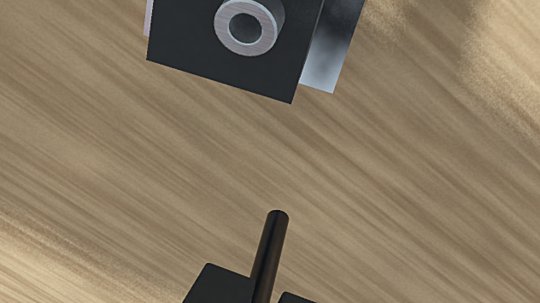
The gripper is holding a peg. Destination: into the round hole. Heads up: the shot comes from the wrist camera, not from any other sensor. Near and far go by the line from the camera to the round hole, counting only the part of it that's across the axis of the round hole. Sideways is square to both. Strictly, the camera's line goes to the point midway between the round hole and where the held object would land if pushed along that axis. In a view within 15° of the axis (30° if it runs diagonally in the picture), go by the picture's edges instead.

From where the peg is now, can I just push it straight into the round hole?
No. Tilt the peg's back end 3° to the far side, pivoting on its leading end. Move the peg 17.4 mm left and 37.8 mm to the near side. Then push it straight in.
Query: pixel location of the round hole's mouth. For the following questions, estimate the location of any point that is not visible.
[245, 29]
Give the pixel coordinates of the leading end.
[278, 216]
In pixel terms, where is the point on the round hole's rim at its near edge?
[249, 15]
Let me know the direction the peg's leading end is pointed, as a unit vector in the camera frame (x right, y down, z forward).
[0.07, -0.48, 0.88]
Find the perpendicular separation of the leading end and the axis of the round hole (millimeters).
41.6
